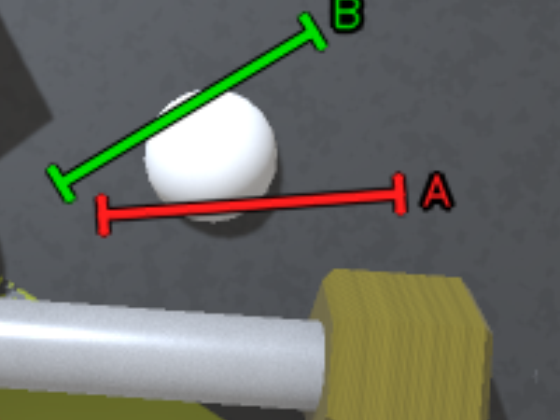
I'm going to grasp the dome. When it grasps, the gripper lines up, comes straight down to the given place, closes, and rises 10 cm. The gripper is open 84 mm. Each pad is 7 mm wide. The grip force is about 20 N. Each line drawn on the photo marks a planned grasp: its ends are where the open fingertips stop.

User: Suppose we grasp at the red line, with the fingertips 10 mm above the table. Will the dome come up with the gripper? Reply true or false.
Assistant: false
